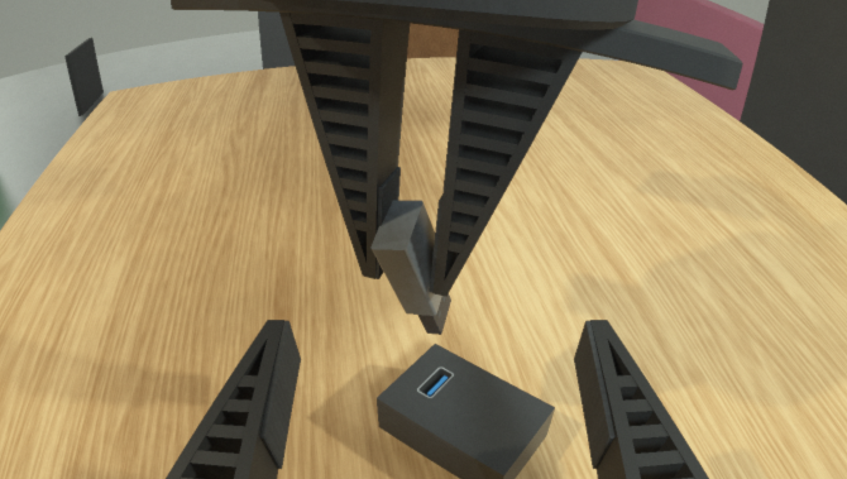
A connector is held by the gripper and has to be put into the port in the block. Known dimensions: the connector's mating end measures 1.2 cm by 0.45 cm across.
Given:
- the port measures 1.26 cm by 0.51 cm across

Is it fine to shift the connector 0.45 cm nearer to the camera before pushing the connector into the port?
Not yet. That move goes the wrong way. Tilt the connector's top 16° to the right and 13° further from the camera, pivoting on its tip. Turn it 20° clockwise, as seen from its top. Shift the connector 0.45 cm further from the camera. Then push it straight in.
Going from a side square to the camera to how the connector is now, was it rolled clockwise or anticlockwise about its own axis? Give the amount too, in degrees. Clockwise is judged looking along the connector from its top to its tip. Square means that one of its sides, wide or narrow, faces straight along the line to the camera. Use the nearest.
Clockwise, 34°
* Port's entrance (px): [435, 382]
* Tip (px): [439, 316]
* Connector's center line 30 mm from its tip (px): [408, 248]
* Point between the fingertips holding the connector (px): [411, 272]
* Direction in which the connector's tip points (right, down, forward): [0.25, 0.60, 0.76]
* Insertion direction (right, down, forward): [-0.03, 0.78, 0.63]
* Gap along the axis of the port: 3.38 cm
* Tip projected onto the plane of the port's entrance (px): [436, 392]
